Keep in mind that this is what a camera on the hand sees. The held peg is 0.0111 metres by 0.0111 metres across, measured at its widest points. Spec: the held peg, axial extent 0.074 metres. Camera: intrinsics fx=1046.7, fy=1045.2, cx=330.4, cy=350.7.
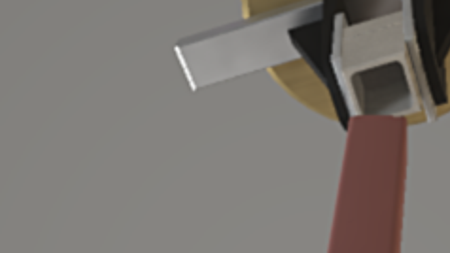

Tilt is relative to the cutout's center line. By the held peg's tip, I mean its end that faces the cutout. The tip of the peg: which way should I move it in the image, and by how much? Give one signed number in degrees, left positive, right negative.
4°
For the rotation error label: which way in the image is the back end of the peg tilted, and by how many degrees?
Left, 4°
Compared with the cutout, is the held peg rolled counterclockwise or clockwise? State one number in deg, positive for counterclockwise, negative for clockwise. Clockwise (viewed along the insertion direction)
-16
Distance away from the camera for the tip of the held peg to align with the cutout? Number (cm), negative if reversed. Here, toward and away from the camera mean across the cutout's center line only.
0.33
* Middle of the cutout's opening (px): [382, 91]
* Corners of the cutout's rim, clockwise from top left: [348, 74], [401, 58], [415, 107], [364, 122]
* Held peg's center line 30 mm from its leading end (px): [368, 226]
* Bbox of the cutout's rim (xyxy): [348, 58, 415, 122]
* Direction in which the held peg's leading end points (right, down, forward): [0.09, -0.64, 0.76]
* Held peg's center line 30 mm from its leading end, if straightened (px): [379, 223]
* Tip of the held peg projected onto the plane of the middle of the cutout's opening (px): [378, 76]
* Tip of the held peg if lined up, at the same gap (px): [383, 157]
